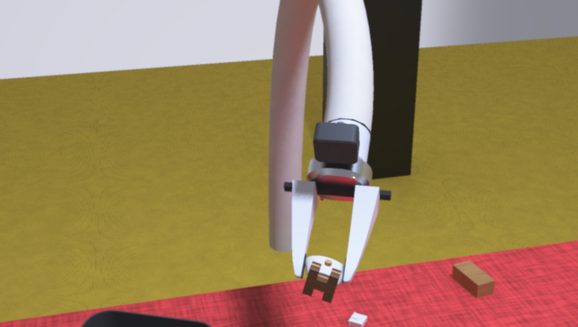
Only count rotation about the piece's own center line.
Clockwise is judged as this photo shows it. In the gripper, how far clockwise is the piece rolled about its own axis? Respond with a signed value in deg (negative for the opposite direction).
14
